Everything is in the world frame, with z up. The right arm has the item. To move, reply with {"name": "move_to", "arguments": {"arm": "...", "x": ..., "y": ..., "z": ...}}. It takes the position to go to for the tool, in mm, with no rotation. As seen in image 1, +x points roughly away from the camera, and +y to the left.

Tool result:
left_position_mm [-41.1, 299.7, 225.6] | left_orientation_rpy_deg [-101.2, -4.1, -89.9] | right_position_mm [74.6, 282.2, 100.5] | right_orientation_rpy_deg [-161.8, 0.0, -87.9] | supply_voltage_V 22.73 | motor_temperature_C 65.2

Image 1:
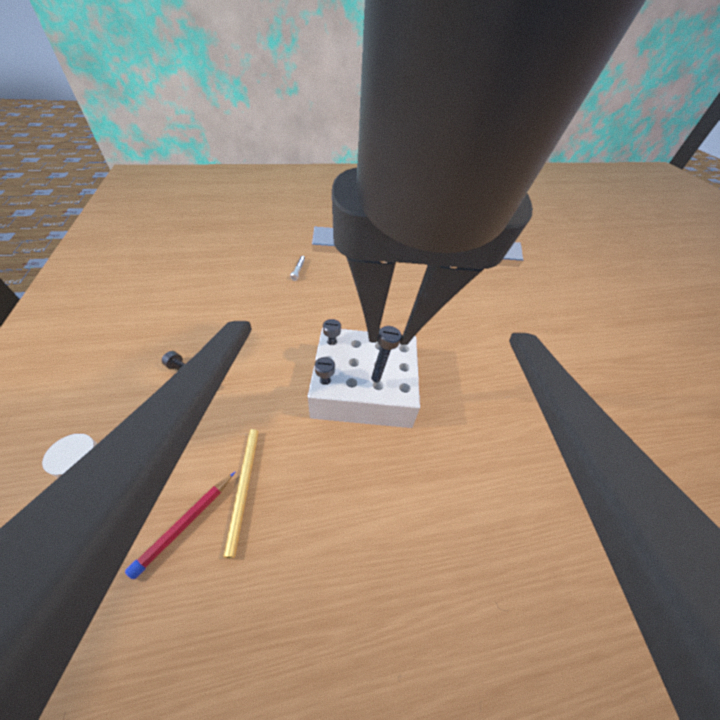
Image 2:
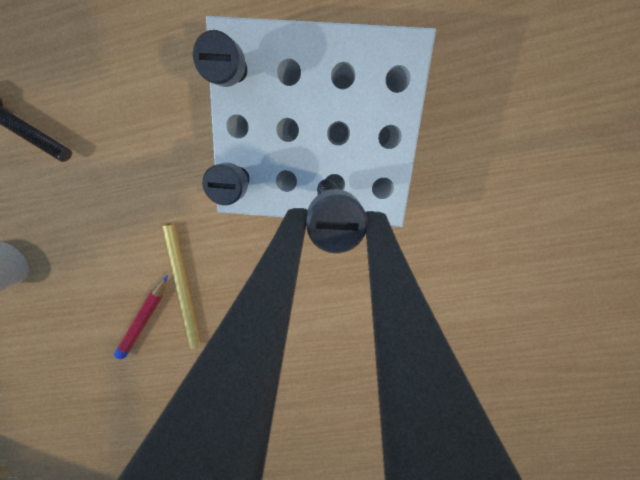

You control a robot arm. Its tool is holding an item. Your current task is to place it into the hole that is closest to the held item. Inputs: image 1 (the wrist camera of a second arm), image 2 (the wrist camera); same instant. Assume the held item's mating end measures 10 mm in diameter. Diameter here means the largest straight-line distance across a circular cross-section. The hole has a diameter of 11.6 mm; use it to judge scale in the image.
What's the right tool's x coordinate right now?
74.6 mm
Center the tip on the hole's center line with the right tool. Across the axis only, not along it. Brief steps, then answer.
Now at [74.6, 282.2, 100.5]
Move by [0.3, -3.5, 0.0]
x: 74.6 + 0.3 = 74.9
y: 282.2 - 3.5 = 278.7
z: 100.5 + 0.0 = 100.5
Final answer: {"name": "move_to", "arguments": {"arm": "right", "x": 74.9, "y": 278.7, "z": 100.5}}
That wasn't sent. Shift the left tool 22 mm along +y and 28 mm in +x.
{"name": "move_to", "arguments": {"arm": "left", "x": -13.1, "y": 321.7, "z": 225.6}}
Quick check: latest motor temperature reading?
65.2 C
